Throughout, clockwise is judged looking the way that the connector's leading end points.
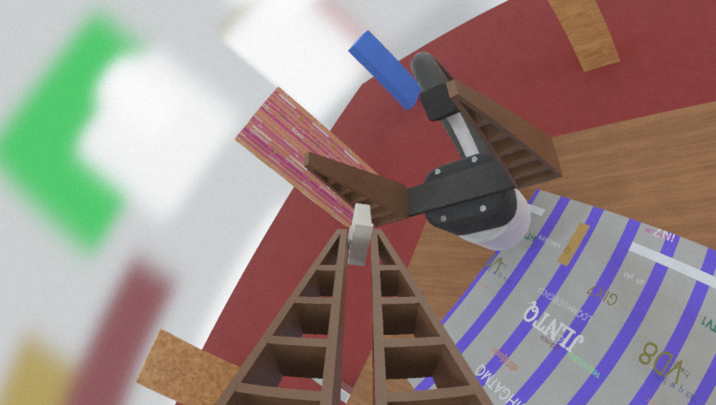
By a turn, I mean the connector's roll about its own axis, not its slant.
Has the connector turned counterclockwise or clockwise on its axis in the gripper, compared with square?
Clockwise

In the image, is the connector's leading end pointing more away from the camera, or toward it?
Away
